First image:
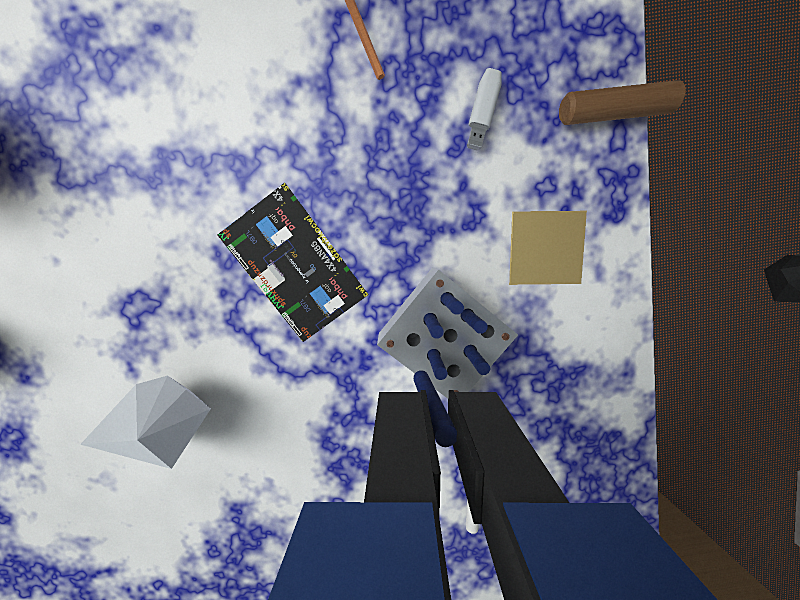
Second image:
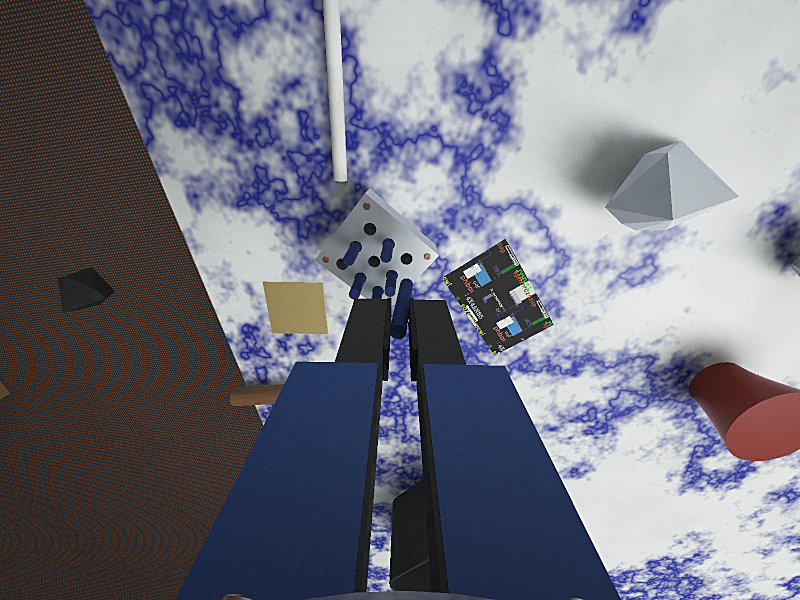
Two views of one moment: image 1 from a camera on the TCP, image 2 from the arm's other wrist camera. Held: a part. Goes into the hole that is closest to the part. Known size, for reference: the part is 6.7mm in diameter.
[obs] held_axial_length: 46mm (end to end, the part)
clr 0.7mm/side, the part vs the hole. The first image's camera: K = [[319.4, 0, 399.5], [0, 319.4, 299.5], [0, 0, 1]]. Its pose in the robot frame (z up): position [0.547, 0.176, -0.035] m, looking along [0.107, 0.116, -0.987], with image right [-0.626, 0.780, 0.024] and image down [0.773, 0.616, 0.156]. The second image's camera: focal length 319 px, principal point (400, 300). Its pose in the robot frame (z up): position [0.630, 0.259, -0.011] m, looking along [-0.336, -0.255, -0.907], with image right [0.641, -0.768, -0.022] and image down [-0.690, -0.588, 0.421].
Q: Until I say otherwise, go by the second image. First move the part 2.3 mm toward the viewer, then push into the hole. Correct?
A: Not yet. That move goes the wrong way. Tilt the part's tail end 4° to the right, pivoting on its leading end. Move the part 2.3 mm away from the viewer. Then push it straight in.
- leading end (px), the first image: (420, 377)
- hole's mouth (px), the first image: (413, 339)
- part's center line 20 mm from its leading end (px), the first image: (429, 397)
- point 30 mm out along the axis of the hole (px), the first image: (417, 356)
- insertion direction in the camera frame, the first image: [-0.02, -0.16, 0.99]
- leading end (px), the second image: (406, 284)
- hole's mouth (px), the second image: (406, 258)
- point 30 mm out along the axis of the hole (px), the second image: (406, 274)
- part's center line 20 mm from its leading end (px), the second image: (403, 301)
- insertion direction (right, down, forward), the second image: [0.02, -0.42, 0.91]
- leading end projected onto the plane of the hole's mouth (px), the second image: (406, 255)
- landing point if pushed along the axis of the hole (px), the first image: (413, 343)
